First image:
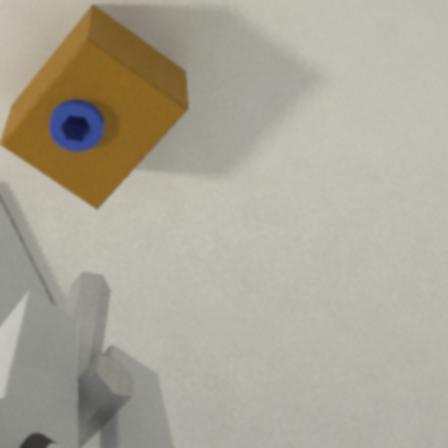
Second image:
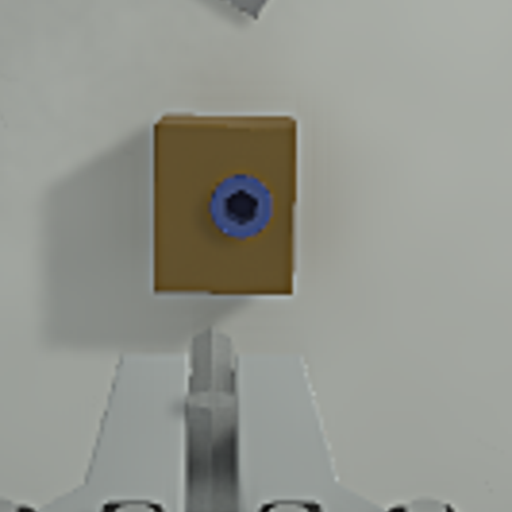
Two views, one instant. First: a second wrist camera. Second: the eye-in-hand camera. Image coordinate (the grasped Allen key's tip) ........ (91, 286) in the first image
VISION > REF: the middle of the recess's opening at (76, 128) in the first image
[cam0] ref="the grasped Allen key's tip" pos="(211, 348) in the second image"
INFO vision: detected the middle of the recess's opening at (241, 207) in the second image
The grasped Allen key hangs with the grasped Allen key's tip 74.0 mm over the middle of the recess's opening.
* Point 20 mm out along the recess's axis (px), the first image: (69, 167)
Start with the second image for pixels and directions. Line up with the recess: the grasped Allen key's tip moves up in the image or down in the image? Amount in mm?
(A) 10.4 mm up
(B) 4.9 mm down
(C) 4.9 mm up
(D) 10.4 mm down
A
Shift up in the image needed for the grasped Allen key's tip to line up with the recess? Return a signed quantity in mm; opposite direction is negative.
10.4
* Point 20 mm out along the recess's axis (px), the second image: (238, 224)
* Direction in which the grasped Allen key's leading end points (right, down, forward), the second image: [0.00, -0.03, 1.00]
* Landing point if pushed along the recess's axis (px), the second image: (228, 252)
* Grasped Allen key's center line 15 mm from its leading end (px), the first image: (81, 339)
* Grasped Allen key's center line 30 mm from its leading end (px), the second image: (211, 412)
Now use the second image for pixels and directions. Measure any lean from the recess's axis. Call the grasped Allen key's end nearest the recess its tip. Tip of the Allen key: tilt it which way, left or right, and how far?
2.9° to the right
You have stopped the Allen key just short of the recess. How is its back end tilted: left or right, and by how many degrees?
Right, 2.9°
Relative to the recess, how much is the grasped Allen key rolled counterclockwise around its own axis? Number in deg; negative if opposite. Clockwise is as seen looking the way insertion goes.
1.0
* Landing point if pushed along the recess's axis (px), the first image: (109, 106)
